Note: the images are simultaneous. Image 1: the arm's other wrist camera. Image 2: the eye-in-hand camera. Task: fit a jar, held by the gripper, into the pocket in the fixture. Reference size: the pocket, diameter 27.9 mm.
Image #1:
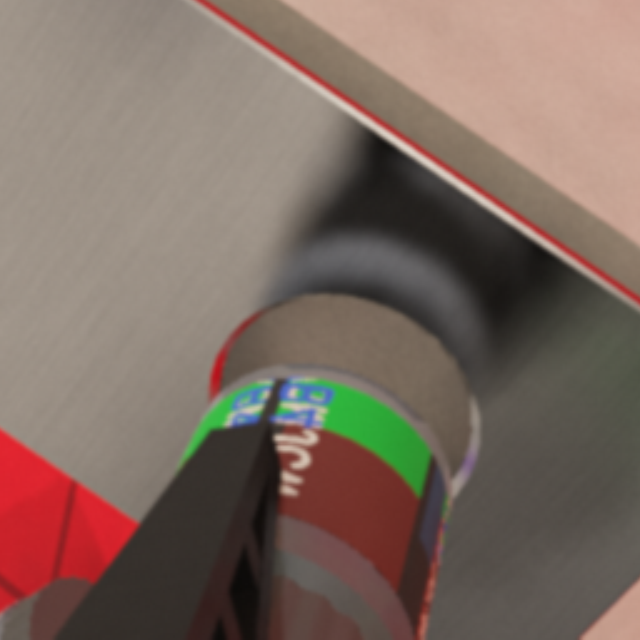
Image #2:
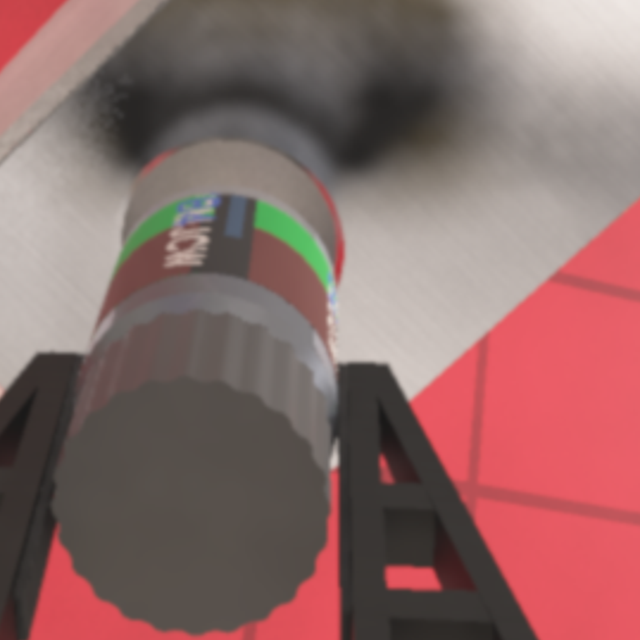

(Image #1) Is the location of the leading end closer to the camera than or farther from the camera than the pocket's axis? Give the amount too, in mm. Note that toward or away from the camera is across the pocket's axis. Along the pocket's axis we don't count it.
Closer, 0.4 mm

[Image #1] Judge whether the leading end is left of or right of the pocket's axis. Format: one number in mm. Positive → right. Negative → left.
0.0

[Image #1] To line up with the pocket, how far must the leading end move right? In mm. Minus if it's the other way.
0.0
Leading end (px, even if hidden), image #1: [325, 465]
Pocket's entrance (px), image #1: [341, 416]
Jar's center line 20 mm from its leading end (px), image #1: [277, 603]
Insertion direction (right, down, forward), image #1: [0.22, -0.31, 0.93]
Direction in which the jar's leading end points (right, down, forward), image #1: [0.22, -0.31, 0.93]
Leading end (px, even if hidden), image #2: [225, 283]
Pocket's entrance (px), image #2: [228, 247]
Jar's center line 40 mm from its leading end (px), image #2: [192, 492]
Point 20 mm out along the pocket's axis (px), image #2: [215, 328]
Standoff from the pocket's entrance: 9.0 mm
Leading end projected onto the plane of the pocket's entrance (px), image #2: [230, 249]
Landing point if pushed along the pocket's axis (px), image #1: [342, 413]
